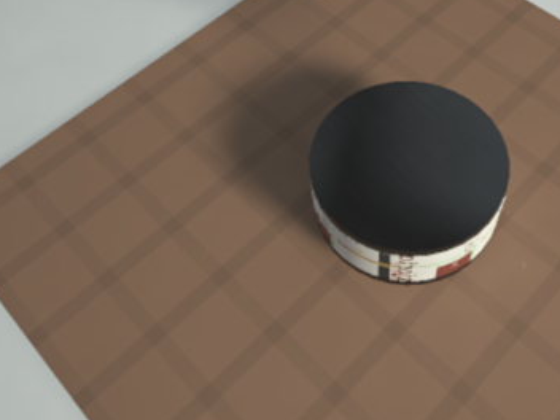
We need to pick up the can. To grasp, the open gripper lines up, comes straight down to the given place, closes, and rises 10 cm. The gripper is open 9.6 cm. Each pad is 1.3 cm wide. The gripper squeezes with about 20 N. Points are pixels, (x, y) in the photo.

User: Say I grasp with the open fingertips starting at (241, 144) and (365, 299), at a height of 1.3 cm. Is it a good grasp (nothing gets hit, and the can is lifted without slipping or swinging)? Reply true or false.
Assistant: false
